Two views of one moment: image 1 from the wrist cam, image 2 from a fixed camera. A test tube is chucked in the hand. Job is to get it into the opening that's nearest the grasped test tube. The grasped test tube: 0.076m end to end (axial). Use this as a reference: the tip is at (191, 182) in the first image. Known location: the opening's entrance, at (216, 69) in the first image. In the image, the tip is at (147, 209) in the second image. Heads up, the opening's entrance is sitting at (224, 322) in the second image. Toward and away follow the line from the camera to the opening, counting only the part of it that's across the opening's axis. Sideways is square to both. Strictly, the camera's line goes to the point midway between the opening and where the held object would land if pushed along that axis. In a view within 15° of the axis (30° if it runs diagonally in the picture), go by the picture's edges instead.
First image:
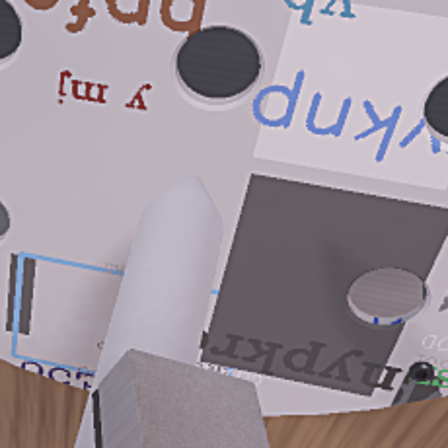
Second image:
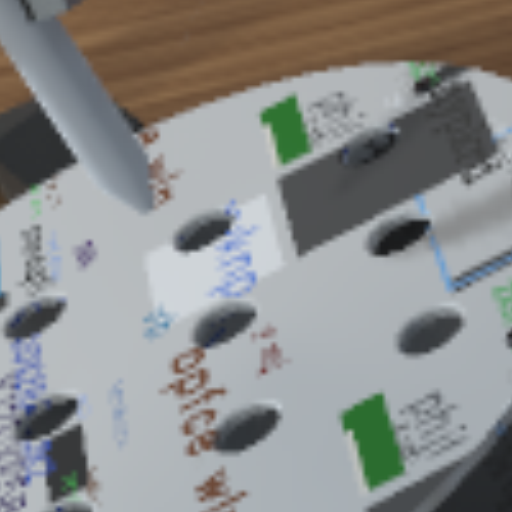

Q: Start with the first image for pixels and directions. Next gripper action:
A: It's lined up and straight, so guide it straight in.
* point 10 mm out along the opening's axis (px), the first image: (207, 106)
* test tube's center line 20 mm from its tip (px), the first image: (167, 280)
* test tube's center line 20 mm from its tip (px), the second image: (93, 127)
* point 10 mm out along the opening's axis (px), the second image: (198, 283)
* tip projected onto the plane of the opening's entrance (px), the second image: (222, 321)
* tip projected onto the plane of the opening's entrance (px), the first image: (220, 67)
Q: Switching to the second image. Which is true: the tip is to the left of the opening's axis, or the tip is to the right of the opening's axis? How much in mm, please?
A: 0 mm
